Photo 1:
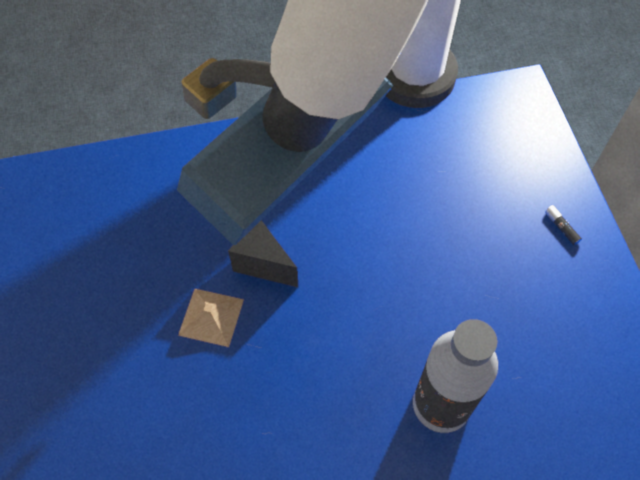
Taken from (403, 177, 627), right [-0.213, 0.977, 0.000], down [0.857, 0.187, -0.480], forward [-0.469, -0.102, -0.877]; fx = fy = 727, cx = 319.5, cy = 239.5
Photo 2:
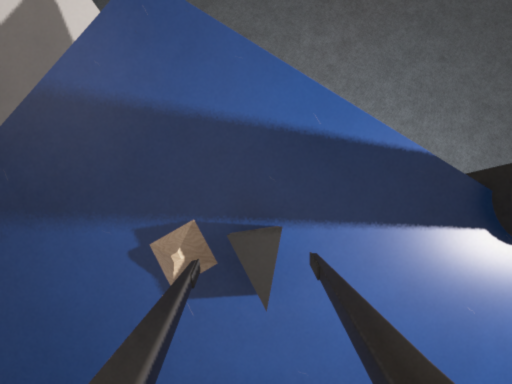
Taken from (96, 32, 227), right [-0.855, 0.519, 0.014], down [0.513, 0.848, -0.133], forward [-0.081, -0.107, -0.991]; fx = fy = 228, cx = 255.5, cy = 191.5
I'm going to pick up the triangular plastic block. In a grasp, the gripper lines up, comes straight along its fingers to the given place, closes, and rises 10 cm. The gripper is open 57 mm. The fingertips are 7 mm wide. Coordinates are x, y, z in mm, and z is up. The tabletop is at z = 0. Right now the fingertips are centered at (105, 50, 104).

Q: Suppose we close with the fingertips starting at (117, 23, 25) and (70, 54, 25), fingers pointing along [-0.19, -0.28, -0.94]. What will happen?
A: It's held firmly, and lifts cleanly.
